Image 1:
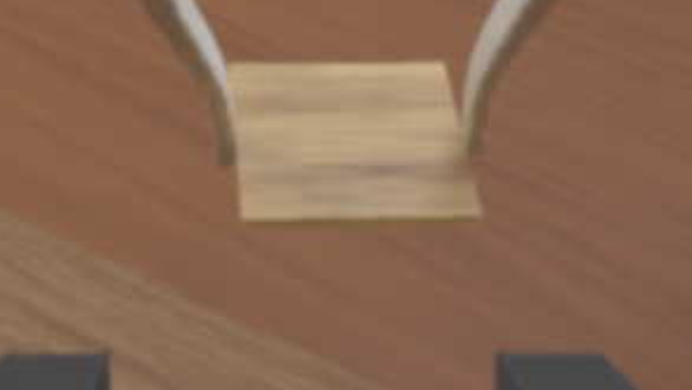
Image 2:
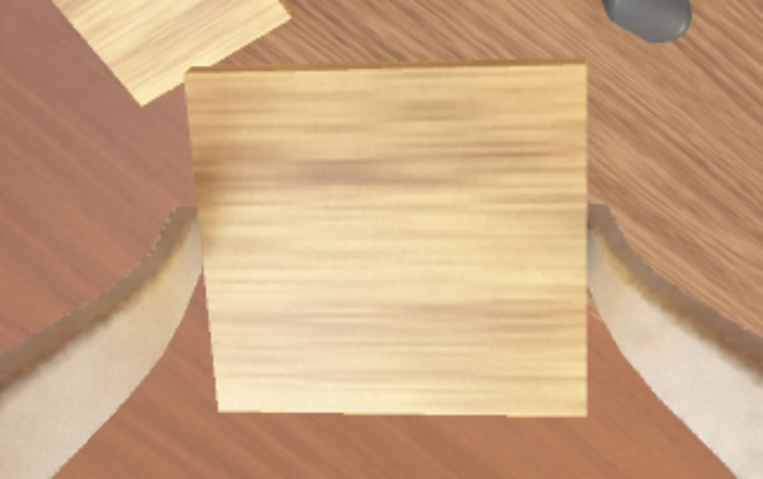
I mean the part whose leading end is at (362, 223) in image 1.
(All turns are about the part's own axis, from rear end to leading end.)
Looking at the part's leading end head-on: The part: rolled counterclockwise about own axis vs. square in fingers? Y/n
No
